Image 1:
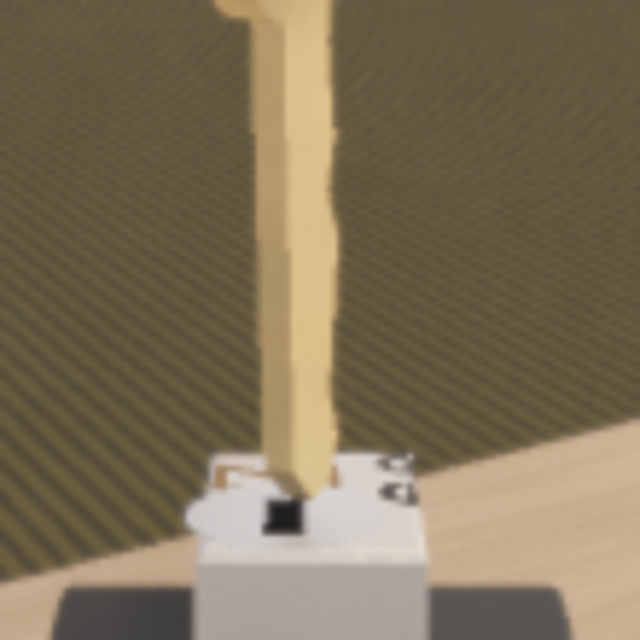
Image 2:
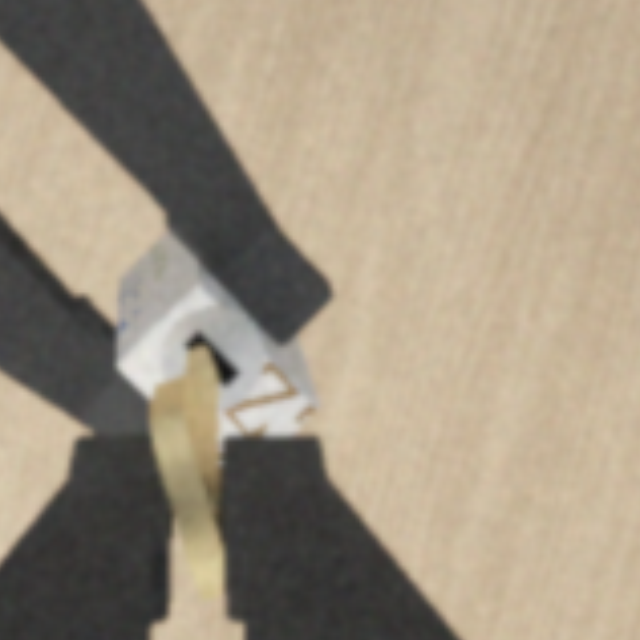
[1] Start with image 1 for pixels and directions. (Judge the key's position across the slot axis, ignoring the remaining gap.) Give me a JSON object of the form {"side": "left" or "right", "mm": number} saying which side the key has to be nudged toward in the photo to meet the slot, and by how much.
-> {"side": "left", "mm": 1.4}

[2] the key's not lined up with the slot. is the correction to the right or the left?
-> to the left

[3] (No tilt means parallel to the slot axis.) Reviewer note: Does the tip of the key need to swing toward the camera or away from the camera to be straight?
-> The tip needs to swing 7° toward the camera.

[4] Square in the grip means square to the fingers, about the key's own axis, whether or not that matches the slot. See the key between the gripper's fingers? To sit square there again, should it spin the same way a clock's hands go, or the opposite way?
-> It should spin the same way as a clock's hands, by 18°.

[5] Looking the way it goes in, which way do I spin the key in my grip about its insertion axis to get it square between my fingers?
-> Clockwise

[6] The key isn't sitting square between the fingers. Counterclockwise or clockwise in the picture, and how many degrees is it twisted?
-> Counterclockwise, 18°

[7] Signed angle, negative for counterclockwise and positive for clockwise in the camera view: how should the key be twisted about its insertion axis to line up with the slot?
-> -26°

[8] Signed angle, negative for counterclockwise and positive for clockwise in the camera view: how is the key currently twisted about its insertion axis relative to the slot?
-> 26°
